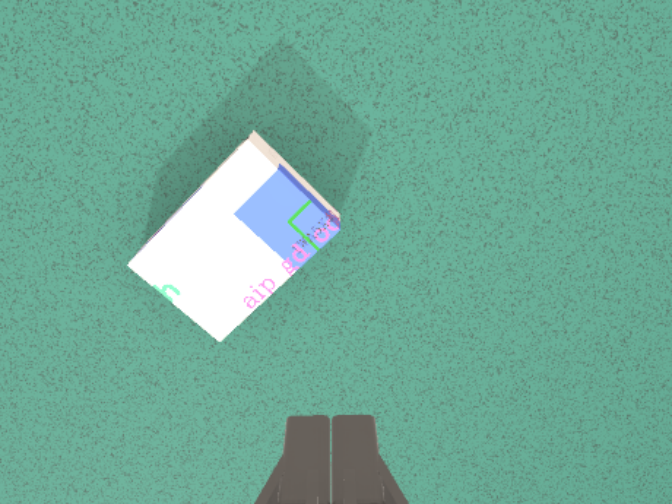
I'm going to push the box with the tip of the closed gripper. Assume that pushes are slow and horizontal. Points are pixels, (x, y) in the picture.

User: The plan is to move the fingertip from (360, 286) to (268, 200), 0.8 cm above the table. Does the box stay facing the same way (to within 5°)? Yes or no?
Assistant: No
